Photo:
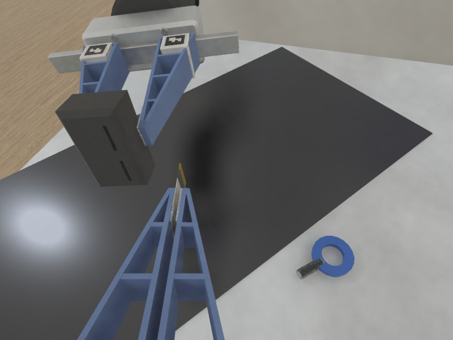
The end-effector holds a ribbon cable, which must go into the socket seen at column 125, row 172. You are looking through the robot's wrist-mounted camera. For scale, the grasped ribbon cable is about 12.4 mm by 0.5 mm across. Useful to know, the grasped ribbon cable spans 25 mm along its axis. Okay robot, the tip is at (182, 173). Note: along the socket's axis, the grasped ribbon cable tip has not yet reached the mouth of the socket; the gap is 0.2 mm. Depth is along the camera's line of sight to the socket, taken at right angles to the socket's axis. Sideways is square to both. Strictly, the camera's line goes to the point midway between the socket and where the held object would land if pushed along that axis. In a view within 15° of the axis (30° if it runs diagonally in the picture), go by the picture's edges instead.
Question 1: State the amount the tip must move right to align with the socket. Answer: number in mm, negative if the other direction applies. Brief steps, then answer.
Tip at (182, 173), socket at (125, 172)
Gap along the axis ≈ 0.2 mm
Pushed straight in, it lands at (182, 172)
Its miss has a component of 54.0 px right
Scale that way ≈ 2.16 px/mm
Offset = 54.0 / 2.16 = 25.0 mm
=> -25.0
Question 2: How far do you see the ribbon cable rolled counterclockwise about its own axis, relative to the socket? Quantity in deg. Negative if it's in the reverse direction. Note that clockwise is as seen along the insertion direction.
0
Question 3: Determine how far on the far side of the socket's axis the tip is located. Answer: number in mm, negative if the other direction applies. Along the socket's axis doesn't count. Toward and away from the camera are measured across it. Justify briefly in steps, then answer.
Tip at (182, 173), socket at (125, 172)
Gap along the axis ≈ 0.2 mm
Pushed straight in, it lands at (182, 172)
Its miss has a component of 17.0 px towards the camera
Scale that way ≈ 1.46 px/mm
Offset = 17.0 / 1.46 = 11.6 mm
=> -11.6
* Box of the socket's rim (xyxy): [119, 161, 132, 181]
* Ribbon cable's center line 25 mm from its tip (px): (176, 214)
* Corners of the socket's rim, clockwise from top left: (119, 161), (122, 161), (132, 181), (129, 181)
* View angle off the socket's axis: 48°
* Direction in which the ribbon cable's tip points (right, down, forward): [-0.01, -0.67, 0.74]
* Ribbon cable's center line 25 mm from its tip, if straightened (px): (172, 215)
